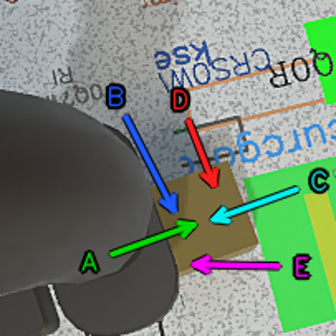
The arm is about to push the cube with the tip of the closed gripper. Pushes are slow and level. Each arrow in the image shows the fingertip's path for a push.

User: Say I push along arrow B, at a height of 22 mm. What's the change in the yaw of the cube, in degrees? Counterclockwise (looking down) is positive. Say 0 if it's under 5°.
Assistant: 15
